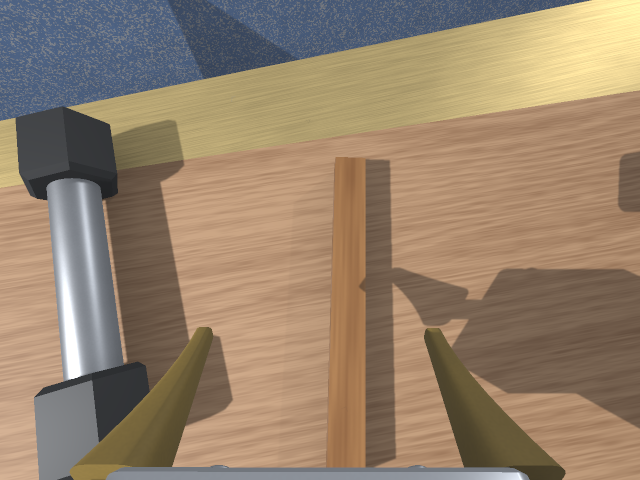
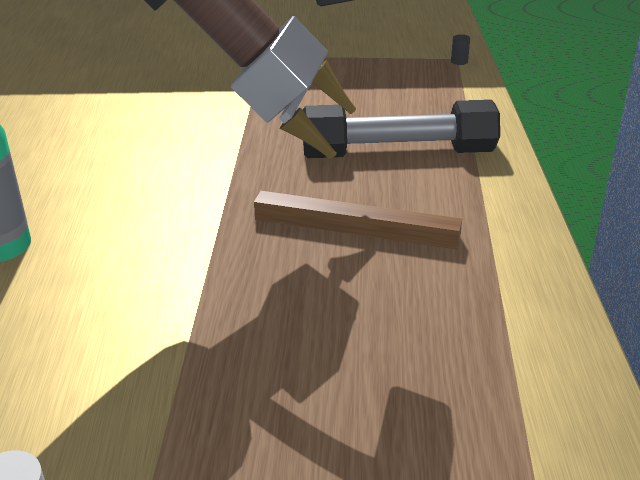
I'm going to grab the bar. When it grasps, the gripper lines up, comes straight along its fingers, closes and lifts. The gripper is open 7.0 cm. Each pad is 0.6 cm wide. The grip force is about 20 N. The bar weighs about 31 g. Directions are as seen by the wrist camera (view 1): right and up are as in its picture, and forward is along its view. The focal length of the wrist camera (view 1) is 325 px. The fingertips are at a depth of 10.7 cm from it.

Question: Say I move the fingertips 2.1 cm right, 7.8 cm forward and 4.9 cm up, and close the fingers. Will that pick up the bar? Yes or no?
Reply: Yes

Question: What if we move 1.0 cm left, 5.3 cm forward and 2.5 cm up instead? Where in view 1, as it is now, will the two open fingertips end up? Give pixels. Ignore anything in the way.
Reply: (228, 251) and (370, 252)

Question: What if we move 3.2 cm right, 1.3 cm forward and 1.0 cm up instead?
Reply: (311, 294) and (500, 295)
